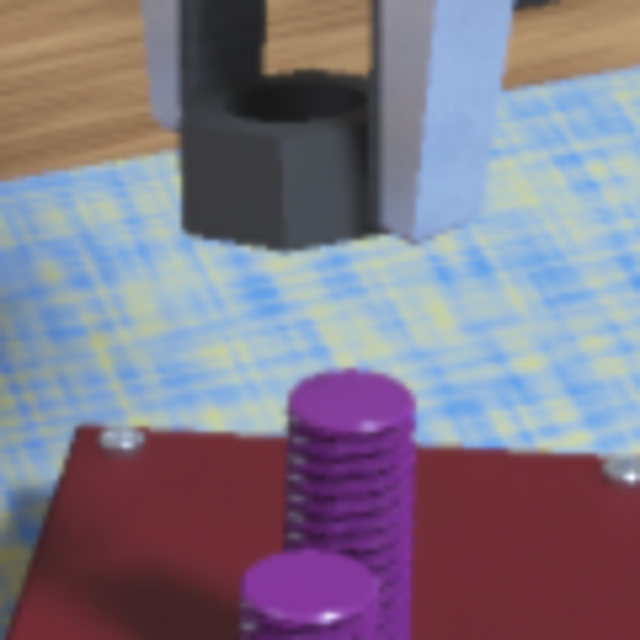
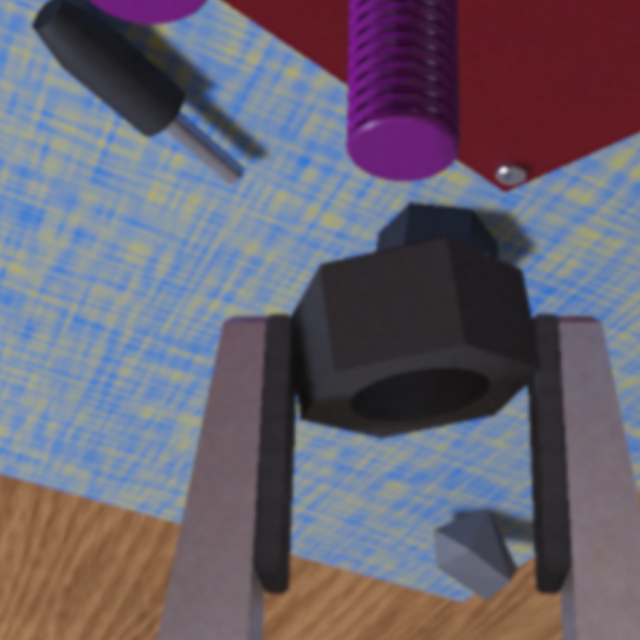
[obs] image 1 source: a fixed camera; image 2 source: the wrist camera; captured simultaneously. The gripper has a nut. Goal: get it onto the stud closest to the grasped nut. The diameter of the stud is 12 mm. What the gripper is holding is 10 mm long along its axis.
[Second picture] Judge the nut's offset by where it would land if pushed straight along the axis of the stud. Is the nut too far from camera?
No
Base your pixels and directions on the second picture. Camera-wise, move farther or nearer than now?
Farther
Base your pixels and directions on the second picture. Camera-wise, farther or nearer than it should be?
Nearer
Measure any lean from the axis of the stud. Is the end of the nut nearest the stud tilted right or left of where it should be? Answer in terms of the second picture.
left
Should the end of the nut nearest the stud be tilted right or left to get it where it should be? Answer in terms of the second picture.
right
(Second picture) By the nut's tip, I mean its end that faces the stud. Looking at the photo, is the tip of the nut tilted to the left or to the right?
To the left.
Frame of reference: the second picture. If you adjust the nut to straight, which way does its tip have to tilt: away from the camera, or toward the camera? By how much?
Away from the camera, 3 degrees
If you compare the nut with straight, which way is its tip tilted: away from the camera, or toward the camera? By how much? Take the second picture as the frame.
Toward the camera, 3 degrees
